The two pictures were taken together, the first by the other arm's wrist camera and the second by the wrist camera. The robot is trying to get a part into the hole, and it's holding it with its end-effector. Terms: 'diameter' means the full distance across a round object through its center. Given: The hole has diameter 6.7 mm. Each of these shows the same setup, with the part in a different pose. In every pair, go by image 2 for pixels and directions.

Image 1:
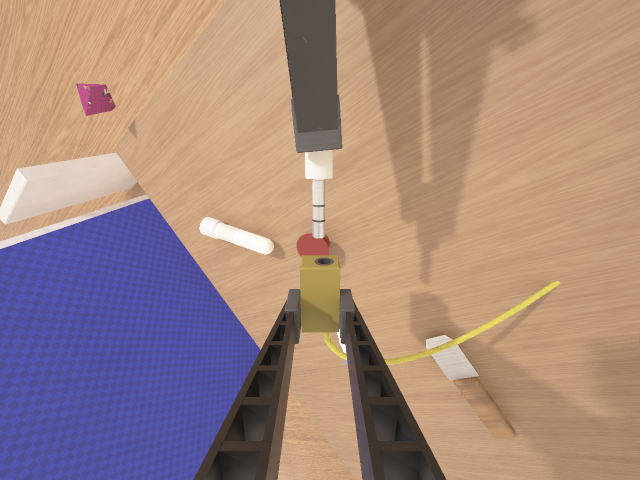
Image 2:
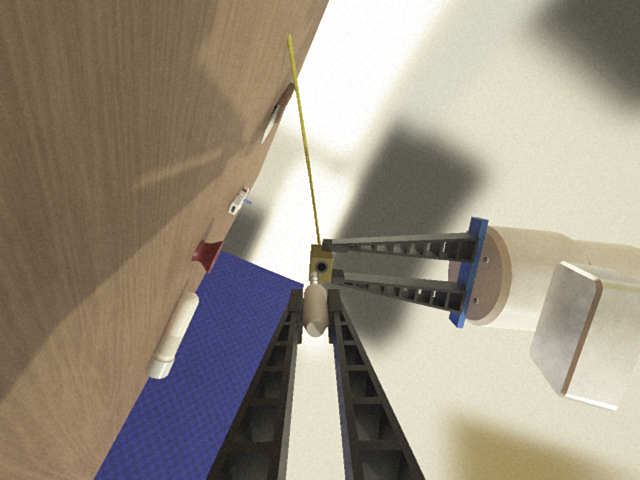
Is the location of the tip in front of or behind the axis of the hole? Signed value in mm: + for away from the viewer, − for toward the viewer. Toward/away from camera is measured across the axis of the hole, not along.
1.9
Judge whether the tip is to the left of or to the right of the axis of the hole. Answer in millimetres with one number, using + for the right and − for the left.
-5.2

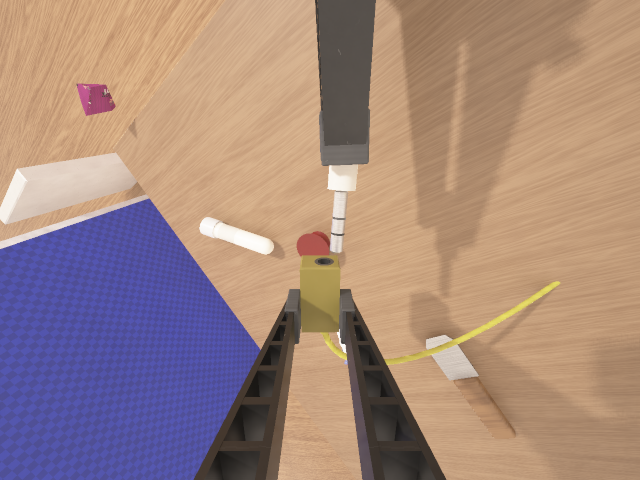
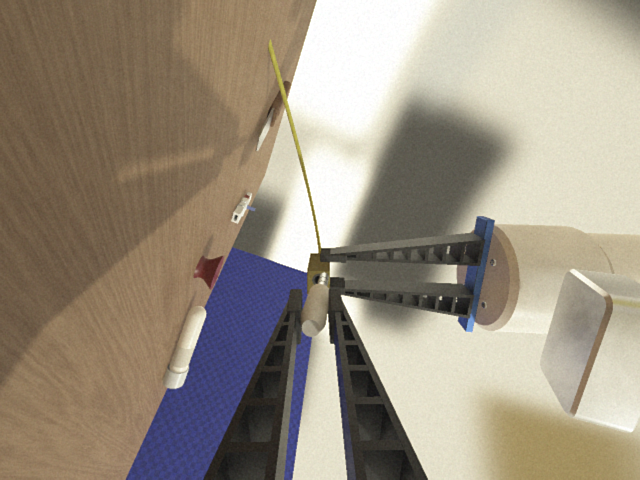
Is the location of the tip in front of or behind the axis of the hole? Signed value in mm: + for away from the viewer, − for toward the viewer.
-5.8
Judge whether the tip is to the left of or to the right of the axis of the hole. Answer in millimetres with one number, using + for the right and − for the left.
3.7

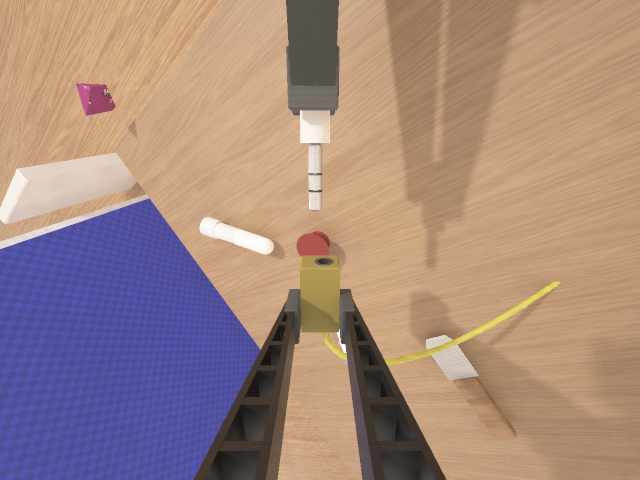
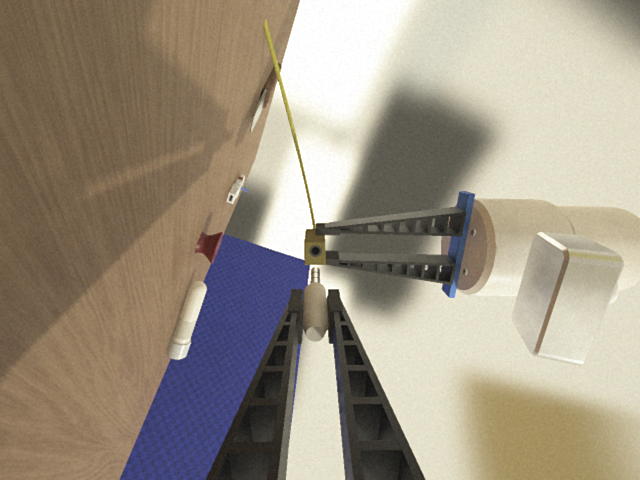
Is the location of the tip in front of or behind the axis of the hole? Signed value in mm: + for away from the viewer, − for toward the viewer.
4.2
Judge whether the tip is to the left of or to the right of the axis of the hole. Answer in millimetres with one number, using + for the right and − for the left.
-0.2

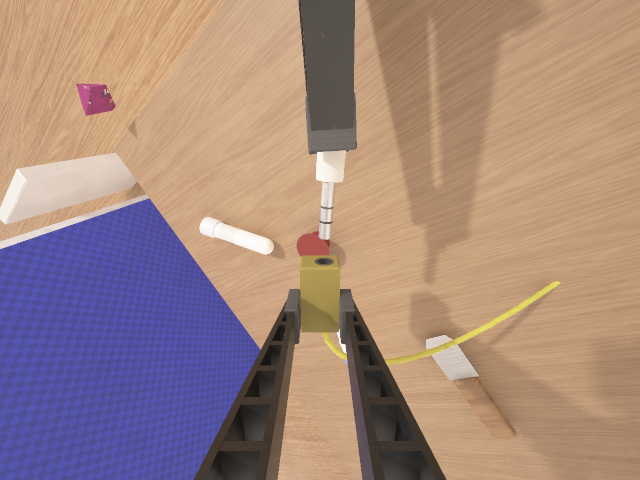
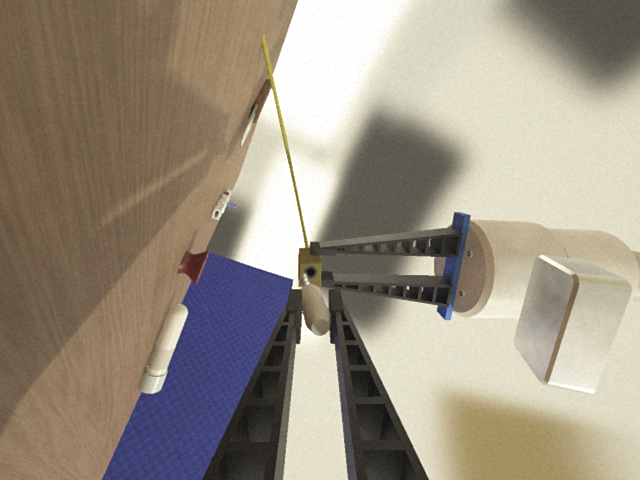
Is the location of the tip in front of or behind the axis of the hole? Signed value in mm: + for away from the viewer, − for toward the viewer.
-1.0
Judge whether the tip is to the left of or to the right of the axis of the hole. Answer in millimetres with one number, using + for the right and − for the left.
-4.9

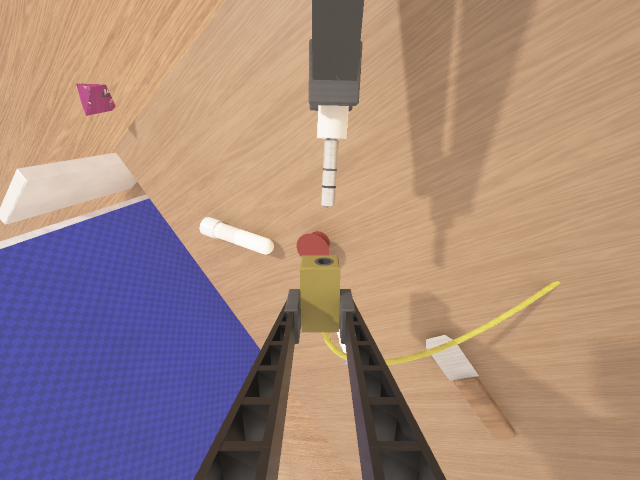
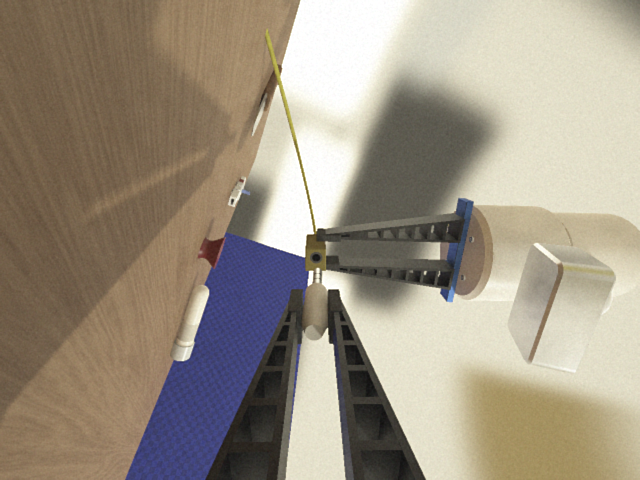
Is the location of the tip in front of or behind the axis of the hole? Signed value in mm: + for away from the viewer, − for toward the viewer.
-1.5
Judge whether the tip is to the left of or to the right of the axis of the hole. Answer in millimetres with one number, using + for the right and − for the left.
1.0
